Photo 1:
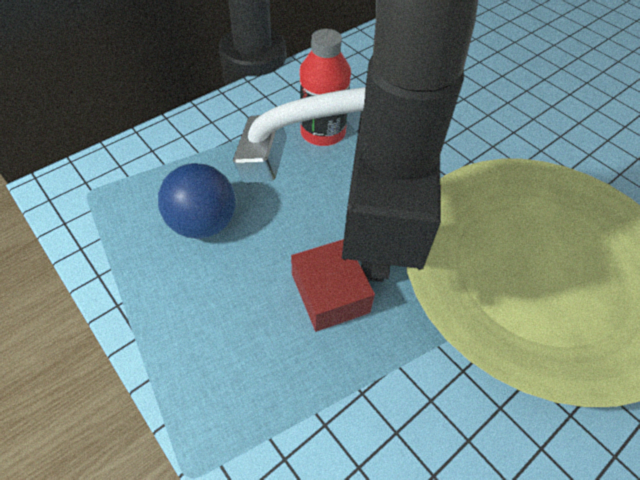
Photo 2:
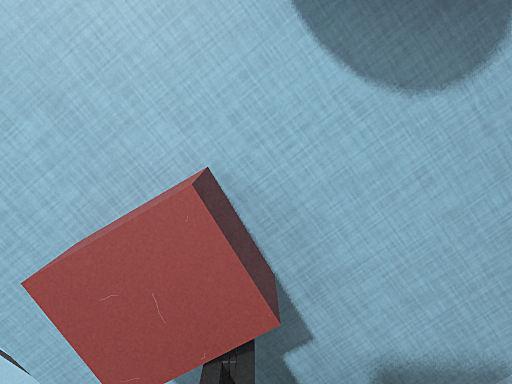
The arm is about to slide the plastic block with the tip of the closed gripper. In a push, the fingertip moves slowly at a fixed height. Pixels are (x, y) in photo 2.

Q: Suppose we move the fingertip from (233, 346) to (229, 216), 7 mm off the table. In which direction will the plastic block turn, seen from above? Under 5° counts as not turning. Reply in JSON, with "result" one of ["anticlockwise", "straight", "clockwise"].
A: {"result": "anticlockwise"}
